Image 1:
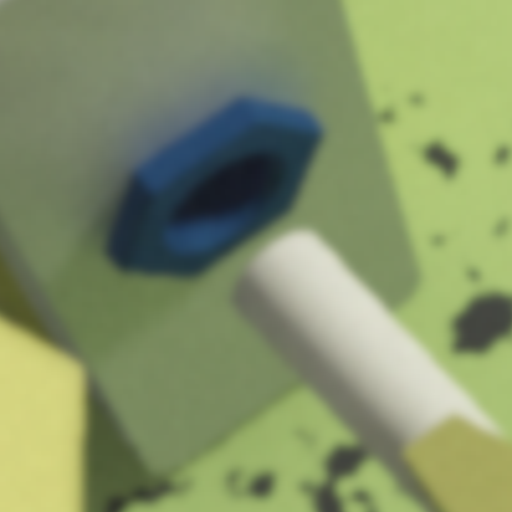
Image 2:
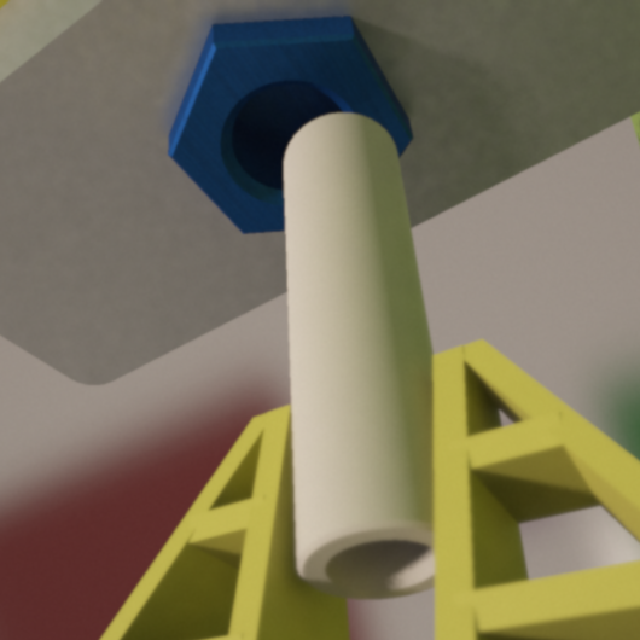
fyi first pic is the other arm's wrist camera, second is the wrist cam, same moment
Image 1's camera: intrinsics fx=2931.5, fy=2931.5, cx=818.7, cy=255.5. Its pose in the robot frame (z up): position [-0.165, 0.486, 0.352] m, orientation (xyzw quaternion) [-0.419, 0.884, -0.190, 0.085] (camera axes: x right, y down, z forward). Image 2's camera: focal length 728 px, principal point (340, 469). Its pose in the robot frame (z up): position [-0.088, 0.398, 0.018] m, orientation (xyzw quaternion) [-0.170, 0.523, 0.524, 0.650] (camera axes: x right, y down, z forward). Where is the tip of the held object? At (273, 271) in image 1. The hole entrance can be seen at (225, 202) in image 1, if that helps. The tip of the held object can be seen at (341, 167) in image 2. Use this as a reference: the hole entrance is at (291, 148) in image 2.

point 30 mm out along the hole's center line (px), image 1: (378, 390)
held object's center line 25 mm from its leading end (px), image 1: (411, 418)
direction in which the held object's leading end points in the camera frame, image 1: [-0.68, -0.67, 0.29]
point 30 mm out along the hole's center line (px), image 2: (311, 347)
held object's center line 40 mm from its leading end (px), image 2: (373, 478)
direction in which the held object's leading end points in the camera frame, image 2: [-0.06, -0.83, 0.55]
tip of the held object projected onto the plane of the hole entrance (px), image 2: (334, 122)
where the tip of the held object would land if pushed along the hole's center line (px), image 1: (234, 223)
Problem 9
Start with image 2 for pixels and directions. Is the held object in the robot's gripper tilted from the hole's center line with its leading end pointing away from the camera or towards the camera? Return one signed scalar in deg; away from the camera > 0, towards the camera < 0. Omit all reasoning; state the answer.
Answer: 3
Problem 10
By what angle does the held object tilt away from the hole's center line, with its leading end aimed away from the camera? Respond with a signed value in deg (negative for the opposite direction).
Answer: 3
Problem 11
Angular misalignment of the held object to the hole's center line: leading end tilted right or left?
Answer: right
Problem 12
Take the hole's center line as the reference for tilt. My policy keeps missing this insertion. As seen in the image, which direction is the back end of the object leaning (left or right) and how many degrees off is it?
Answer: Left, 2 degrees
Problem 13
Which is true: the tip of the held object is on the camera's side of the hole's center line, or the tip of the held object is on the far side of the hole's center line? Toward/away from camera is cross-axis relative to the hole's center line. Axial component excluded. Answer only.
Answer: camera's side
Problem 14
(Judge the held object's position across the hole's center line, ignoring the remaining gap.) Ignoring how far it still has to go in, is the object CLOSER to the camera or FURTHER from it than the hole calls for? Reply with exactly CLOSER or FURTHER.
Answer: CLOSER
